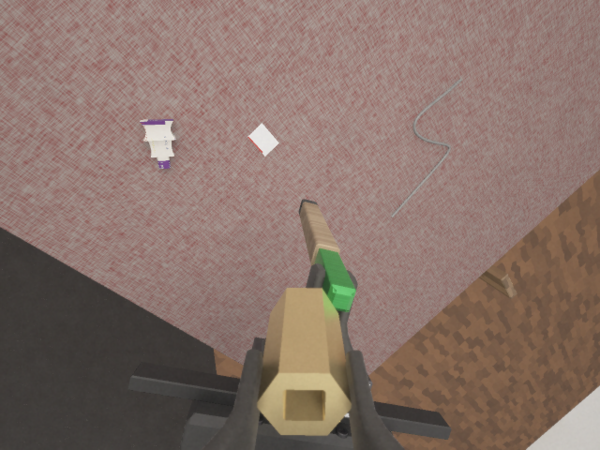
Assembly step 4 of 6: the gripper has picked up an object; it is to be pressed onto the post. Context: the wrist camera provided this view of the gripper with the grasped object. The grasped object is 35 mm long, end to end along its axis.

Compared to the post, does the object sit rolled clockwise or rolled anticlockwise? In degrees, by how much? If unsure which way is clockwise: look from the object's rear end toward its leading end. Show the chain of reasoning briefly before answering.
Across its leading end, its midline runs from [272, 312] to [336, 313]
Matched to the post, that would run from [273, 305] to [334, 320]
So it's rolled about 15° anticlockwise
Answer: Anticlockwise, 15 deg
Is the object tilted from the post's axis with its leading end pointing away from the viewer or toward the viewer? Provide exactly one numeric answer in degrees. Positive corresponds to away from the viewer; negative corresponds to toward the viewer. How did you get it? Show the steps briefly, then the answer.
If it were straight, the object would be seen about 33° from end-on
It's seen about 36° from end-on
Its rear end leans 36 - 33 = 3° away from the viewer, so its leading end points toward the viewer
Answer: -3
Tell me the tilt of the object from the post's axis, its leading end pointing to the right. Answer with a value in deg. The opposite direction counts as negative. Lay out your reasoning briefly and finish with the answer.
Leading end at [304, 312]
30 mm back along its center line: [304, 387]
If it were straight, that would be at [313, 380]
The difference has a component of 10.9 px to the left
At about 4.05 px/mm, that's 10.9 / 4.05 = 2.7 mm
Its rear end leans asin(2.7 / 30) = 5° that way, so its leading end points to the right
Answer: 5
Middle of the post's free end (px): [341, 301]
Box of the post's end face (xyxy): [327, 289, 354, 313]
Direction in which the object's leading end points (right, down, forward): [0.01, -0.36, 0.93]
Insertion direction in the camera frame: [-0.06, -0.29, 0.96]
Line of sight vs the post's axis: 32 deg
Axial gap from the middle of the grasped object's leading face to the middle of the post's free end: 3.9 mm
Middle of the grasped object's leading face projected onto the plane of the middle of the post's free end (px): [303, 306]
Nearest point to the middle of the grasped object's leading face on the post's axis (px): [343, 307]
